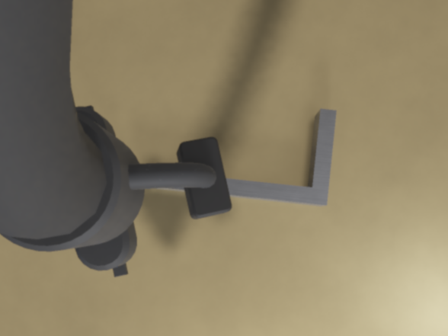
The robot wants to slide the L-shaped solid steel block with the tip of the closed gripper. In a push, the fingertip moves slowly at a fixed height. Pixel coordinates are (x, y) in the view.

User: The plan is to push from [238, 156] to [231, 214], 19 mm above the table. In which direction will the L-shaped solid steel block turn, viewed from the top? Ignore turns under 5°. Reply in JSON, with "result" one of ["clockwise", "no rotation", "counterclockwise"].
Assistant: {"result": "counterclockwise"}

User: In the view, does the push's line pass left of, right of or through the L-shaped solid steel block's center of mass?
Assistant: Left of it

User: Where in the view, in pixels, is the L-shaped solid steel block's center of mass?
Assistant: [260, 177]

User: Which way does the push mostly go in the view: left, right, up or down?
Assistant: down
